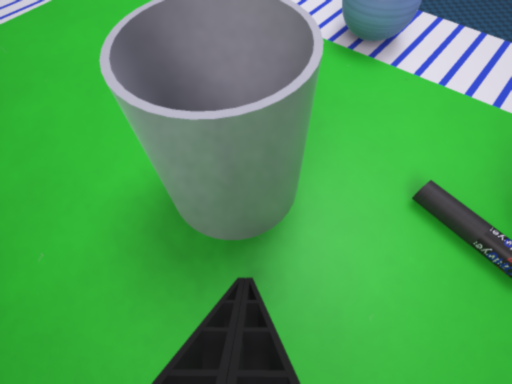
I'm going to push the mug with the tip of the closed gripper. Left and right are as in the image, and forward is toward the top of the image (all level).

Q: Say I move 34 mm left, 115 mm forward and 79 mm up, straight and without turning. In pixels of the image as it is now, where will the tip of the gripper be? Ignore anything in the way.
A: (173, 19)

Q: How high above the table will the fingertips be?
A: 90 mm

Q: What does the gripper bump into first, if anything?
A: The mug
